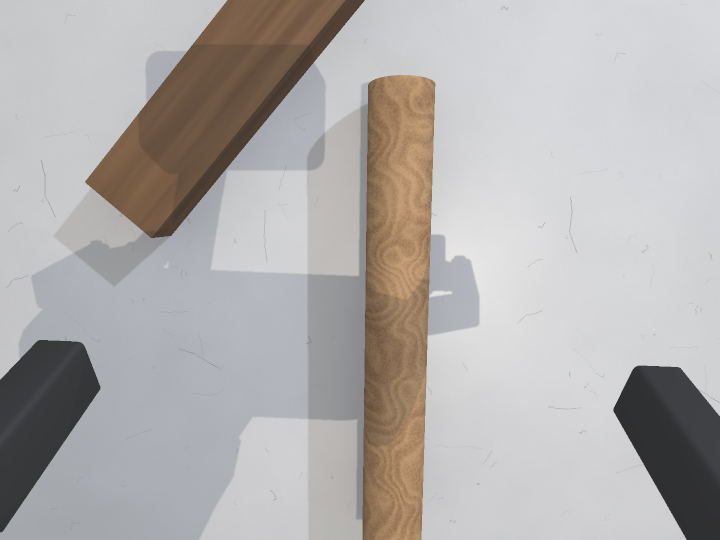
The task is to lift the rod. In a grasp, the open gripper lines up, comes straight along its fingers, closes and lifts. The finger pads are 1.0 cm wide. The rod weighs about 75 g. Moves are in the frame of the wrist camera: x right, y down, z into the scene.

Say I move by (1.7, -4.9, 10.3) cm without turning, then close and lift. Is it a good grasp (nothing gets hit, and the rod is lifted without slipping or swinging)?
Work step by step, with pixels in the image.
Open fingertips: (277, 197) and (518, 207)
Their height above the table: 1.7 cm
Way in: clear.
The fingers overlap it by 1.3 cm from their tips.
Width at the pads: 2.6 cm
Once gripped, the pads press on it about 5° from head-on.
Weight: about 75 g
Center of mass: (396, 327)
The pads can hold that.
Answer: Yes
